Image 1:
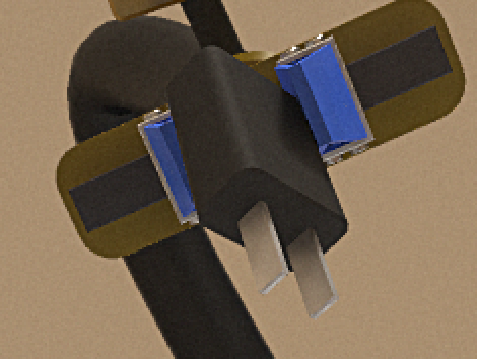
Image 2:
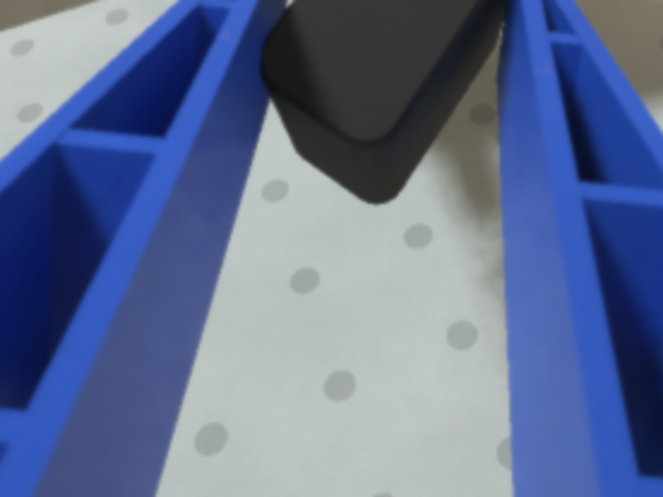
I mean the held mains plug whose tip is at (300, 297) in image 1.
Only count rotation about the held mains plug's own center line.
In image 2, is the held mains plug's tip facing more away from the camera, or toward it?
Away
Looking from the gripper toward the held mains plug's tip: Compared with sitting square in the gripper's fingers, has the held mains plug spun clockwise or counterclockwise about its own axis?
Clockwise
